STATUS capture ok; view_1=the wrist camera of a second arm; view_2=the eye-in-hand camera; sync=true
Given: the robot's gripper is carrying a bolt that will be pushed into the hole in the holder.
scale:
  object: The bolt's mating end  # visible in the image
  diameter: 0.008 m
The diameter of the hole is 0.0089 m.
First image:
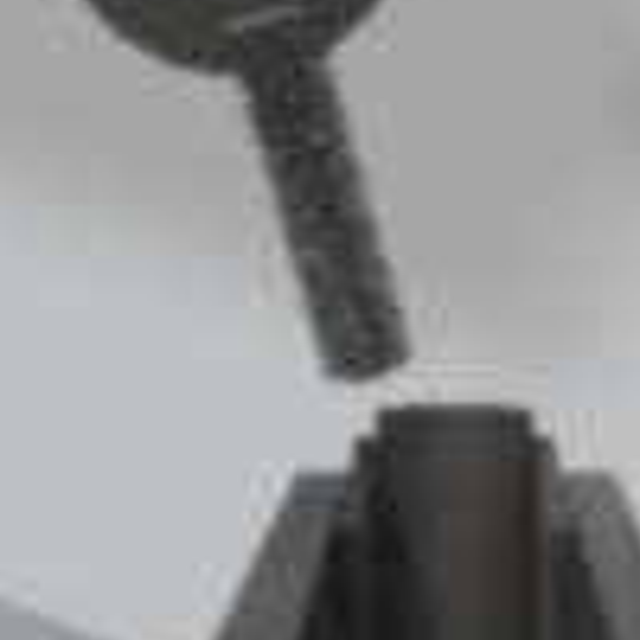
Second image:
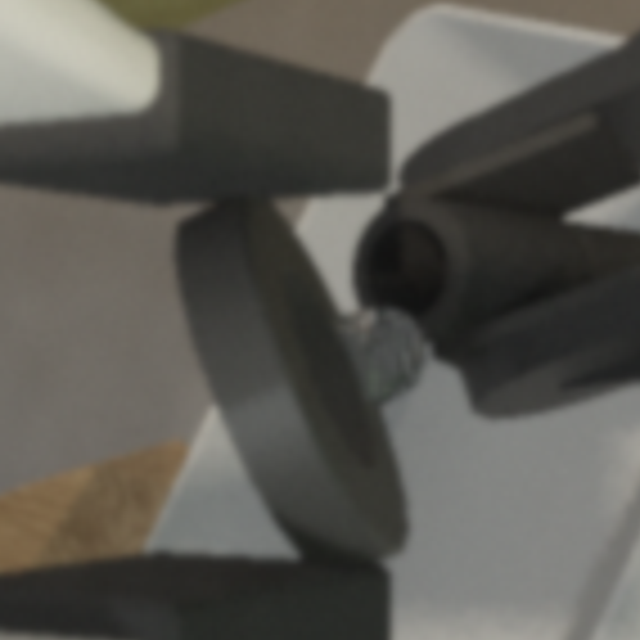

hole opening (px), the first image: [454, 407]
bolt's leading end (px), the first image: [369, 366]
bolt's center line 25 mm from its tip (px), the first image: [280, 59]
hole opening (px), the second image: [406, 269]
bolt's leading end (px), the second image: [382, 354]
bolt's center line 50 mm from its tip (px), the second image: [255, 396]
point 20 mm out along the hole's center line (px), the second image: [256, 255]
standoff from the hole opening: 3.5 mm
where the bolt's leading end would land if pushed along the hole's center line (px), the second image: [406, 354]
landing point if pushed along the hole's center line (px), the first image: [369, 409]
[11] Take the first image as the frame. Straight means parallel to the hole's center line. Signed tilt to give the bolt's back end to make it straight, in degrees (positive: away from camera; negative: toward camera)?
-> +25°
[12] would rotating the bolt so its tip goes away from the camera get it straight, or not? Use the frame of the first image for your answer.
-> no
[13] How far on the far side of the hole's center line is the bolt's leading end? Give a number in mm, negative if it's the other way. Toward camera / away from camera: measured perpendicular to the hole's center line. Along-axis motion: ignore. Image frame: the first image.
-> 2.9
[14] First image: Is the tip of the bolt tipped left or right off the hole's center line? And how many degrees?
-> right, 15°
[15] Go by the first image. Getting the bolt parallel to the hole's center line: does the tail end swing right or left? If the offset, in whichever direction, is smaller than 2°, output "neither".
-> right
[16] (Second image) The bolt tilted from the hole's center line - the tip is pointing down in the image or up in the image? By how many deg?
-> up, 2°
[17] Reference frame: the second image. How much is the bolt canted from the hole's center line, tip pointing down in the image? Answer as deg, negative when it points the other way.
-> -2
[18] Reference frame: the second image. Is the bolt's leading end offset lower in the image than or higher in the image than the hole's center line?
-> lower
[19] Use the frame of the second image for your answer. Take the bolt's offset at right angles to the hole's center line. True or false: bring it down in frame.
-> False
